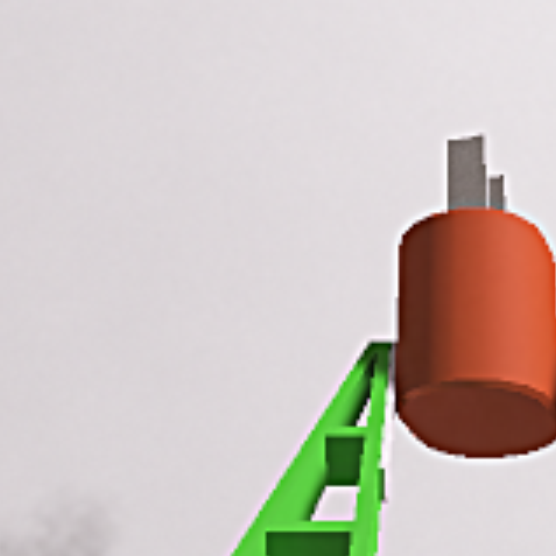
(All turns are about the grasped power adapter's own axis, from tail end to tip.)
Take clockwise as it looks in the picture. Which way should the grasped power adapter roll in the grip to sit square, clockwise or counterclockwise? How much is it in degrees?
Clockwise, 16.1 degrees

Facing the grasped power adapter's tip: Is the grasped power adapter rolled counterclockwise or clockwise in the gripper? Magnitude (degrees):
Clockwise, 16.1 degrees
